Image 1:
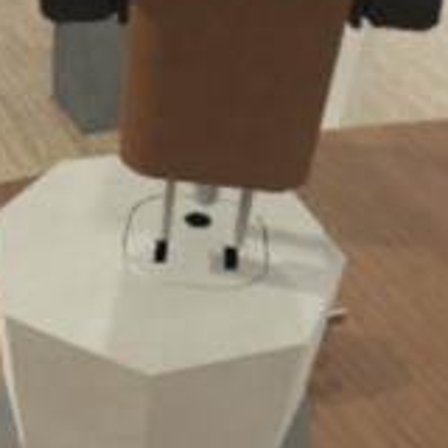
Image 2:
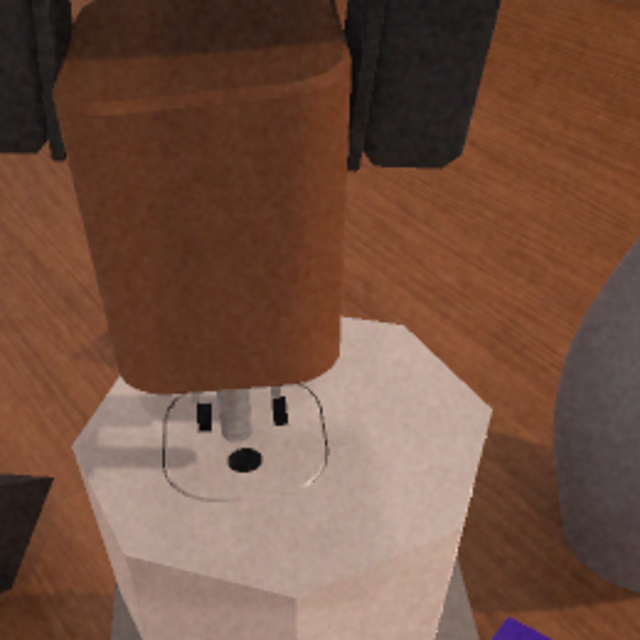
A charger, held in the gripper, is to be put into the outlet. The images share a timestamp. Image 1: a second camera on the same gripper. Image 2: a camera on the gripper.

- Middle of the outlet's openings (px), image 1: (197, 237)
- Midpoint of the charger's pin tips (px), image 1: (204, 217)
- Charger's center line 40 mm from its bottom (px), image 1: (237, 4)
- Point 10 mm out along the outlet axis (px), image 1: (203, 192)
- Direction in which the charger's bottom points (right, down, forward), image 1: [-0.16, 0.68, 0.71]
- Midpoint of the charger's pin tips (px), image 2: (236, 408)
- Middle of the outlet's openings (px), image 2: (243, 435)
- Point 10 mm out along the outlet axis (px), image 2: (238, 385)
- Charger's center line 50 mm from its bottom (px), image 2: (201, 42)
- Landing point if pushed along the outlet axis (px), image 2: (238, 432)
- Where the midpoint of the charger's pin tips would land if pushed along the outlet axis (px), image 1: (200, 240)
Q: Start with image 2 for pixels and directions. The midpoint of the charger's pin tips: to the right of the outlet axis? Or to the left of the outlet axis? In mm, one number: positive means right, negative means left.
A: -0.7
